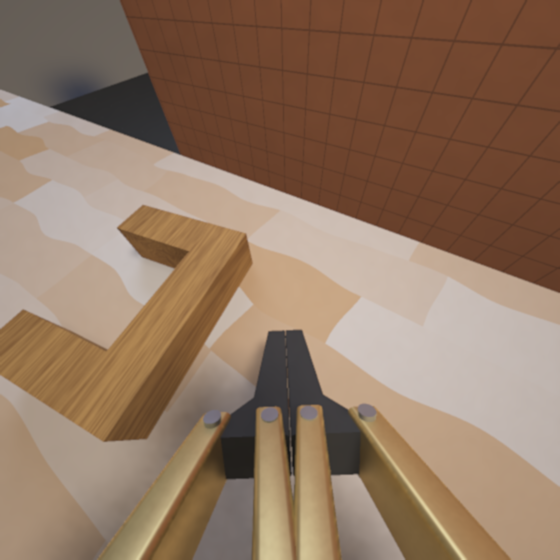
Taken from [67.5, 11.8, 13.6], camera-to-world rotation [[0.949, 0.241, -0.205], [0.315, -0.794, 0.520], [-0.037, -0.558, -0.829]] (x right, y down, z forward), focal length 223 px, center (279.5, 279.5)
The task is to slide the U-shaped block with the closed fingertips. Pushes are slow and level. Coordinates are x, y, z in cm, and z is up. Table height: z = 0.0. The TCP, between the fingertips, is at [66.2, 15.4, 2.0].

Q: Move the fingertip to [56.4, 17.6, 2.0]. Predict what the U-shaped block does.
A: It slides, and turns counterclockwise by about 25° (seen from above).
